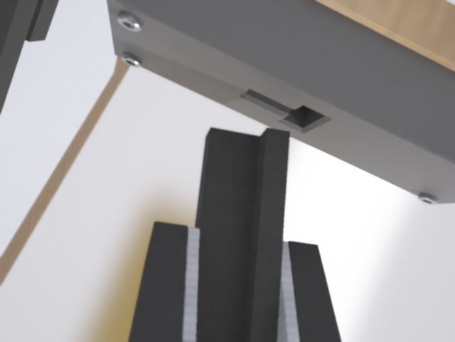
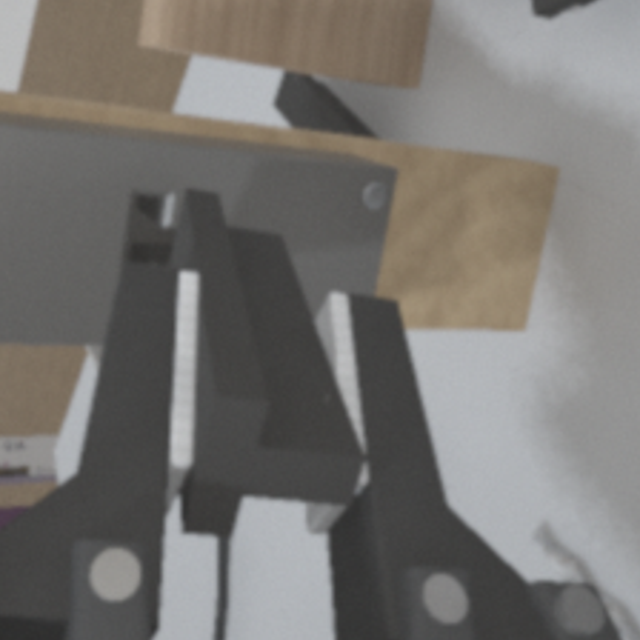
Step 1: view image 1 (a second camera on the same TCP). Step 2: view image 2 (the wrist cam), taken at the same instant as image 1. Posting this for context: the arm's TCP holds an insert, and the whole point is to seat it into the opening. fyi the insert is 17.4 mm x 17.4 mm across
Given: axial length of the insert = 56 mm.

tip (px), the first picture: (243, 138)
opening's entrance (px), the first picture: (280, 109)
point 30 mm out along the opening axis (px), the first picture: (231, 227)
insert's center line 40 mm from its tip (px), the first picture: (227, 311)
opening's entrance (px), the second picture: (177, 248)
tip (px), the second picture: (226, 243)
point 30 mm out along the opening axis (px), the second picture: (248, 304)
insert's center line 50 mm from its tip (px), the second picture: (271, 438)
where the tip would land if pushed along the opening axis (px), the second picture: (206, 230)
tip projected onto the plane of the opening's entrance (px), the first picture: (257, 104)
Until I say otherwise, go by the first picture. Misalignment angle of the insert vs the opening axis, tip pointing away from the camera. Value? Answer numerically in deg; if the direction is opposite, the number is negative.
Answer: 10
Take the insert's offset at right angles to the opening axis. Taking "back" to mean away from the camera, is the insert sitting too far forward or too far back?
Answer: too far back
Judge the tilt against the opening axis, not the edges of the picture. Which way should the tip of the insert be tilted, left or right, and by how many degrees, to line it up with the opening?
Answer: Right, 17 degrees
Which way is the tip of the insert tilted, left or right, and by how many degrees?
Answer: Left, 17 degrees
